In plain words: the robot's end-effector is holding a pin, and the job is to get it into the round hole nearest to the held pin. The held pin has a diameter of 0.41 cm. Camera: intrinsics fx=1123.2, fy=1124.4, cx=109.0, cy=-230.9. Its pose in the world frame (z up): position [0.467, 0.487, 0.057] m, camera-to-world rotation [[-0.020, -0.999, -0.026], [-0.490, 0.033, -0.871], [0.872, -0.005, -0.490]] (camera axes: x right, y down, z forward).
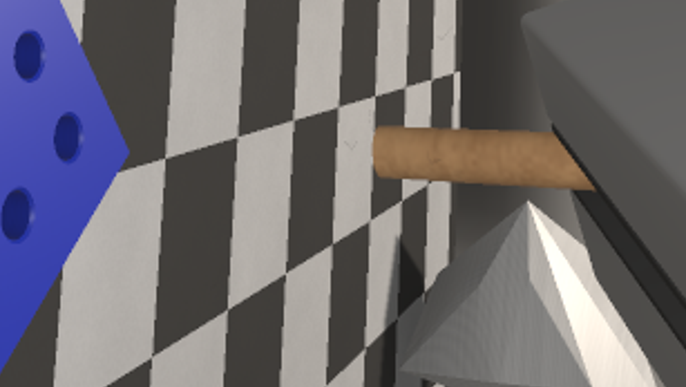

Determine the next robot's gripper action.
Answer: It's lined up and straight, so push it straight in.
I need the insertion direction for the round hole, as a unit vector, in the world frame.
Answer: [-0.14, -0.07, -0.99]
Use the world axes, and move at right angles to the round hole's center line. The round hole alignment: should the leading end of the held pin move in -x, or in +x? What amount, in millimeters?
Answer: +x, 0.1 mm
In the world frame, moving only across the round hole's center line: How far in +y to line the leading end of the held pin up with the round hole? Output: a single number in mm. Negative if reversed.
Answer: 0.0
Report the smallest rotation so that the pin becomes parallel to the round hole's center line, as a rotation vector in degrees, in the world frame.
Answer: [-1, 1, 0]
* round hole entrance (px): [69, 137]
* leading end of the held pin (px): [381, 151]
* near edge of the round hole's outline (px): [55, 137]
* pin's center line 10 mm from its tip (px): [503, 157]
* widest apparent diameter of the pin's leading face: 52 px
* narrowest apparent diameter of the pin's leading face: 18 px
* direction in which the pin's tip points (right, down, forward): [-0.83, 0.14, 0.54]
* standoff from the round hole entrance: 32.3 mm
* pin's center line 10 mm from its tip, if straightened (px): [503, 156]
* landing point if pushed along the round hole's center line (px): [69, 138]
